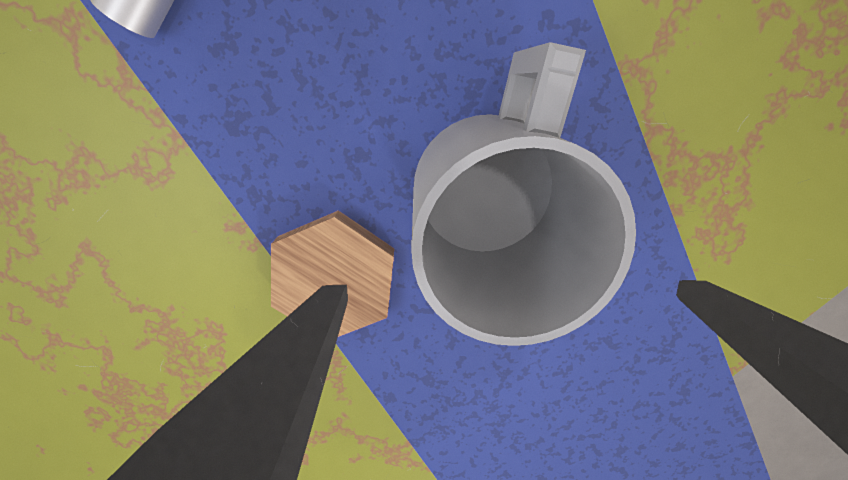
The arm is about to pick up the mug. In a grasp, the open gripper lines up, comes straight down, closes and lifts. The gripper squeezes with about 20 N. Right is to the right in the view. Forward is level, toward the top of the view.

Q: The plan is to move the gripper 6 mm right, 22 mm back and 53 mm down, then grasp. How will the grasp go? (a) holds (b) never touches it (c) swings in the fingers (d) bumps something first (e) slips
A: e
